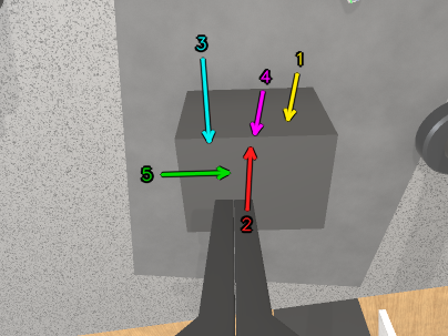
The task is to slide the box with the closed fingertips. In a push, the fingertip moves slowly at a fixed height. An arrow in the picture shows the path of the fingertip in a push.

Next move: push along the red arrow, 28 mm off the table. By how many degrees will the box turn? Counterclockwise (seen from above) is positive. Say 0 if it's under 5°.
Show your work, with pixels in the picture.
The push goes from (247, 209) to (250, 148).
In the picture, it goes mostly up.
The center of mass is at (252, 156). Projected to the push's height, it's at (251, 146).
The push's line passes through the center of mass.
Pushing up, through the center of mass, slides it with almost no turn.
Answer: 0
